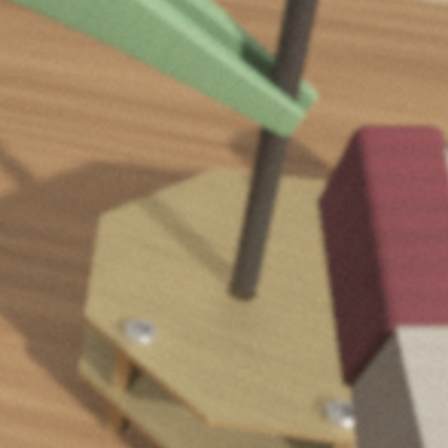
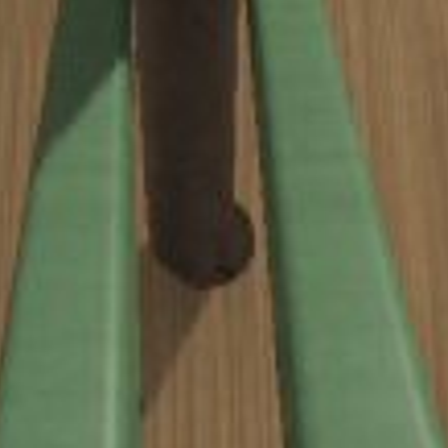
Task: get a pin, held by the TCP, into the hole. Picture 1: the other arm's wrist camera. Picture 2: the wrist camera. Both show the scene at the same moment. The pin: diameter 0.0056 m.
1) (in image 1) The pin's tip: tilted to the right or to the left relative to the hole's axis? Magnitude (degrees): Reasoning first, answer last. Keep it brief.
Tip at (244, 282)
50 mm back along its center line: (289, 63)
If it were straight, that would be at (288, 61)
The difference has a component of 1.2 px to the right
At about 5.78 px/mm, that's 1.2 / 5.78 = 0.2 mm
Its top leans asin(0.2 / 50) = 0° that way
Answer: 0 deg

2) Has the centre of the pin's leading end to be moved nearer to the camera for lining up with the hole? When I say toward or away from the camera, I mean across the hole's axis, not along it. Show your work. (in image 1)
Image 1: tip at (244, 282), hole at (241, 291)
Image 2: tip at (190, 232), hole at (207, 239)
Let g be the gap along the axis, d the offset away from image 1's camera, and s the offset to the right in image 1
s ≈ 0.3 mm
In image 1 it looks 1.9 mm out along the axis: 0.8 g + 0.6 d = 1.9
In image 2 it looks -1.1 mm across the axis (right is positive): -0.97 d - 0.25 s = -1.1
Solving: g = 1.6 mm, d = 1.1 mm
Answer: Yes

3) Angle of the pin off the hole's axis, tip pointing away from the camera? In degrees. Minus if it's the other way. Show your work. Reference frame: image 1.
Tip at (244, 282)
50 mm back along its center line: (289, 63)
If it were straight, that would be at (288, 61)
The difference has a component of 2.3 px nearer to the camera
At about 2.63 px/mm, that's 2.3 / 2.63 = 0.9 mm
Its top leans asin(0.9 / 50) = 1° that way, so its tip points further from the camera
Answer: 1
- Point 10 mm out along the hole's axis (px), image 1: (249, 251)
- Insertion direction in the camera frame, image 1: [-0.02, 0.80, 0.60]
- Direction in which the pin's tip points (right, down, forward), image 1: [-0.02, 0.79, 0.61]
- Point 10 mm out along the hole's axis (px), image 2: (204, 185)
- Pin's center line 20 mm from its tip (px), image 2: (188, 110)
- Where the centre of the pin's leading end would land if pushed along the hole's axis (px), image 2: (190, 240)
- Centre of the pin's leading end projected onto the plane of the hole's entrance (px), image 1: (243, 288)
